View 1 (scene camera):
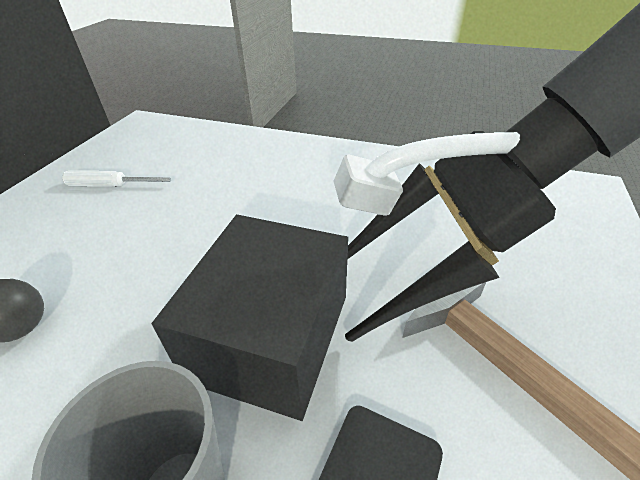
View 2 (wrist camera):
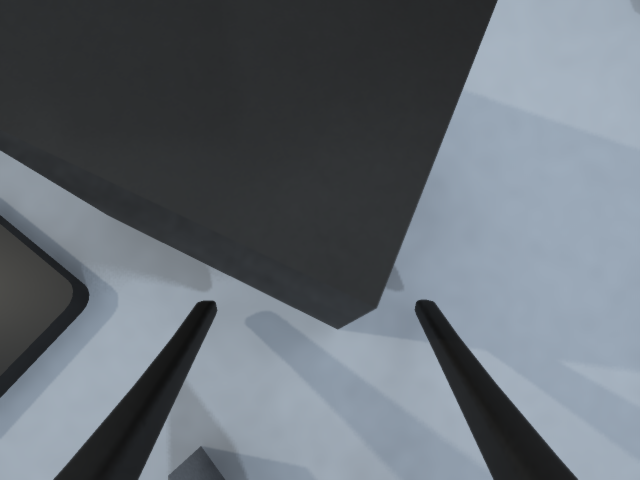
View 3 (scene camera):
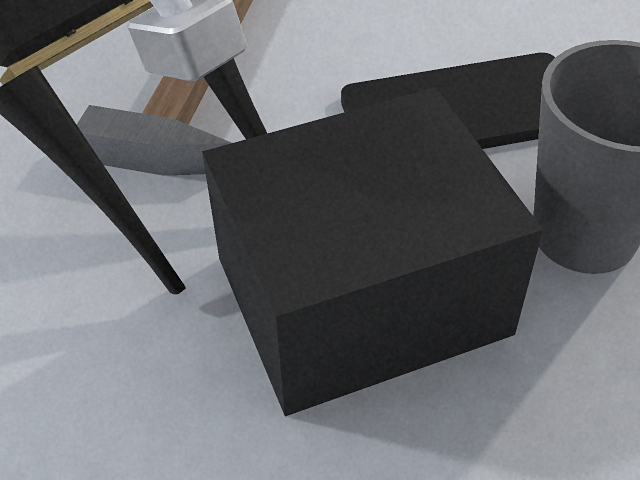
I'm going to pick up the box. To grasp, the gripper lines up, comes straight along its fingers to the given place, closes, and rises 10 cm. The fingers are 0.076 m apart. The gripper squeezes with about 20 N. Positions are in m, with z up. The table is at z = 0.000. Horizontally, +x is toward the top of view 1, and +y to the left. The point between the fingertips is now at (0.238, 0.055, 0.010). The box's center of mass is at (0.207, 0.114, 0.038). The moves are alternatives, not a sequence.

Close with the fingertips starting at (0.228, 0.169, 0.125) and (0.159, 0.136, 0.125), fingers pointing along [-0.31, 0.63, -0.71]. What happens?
The fingers miss it, and close on air.

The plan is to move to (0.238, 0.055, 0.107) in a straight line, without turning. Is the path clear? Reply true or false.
true

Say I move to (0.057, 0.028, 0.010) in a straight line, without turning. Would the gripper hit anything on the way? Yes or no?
Yes

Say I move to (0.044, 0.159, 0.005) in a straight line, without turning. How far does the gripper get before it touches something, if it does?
About 0.024 m

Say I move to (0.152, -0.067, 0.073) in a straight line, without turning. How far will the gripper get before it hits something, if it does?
All the way

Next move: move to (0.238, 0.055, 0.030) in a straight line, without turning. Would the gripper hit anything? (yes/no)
no
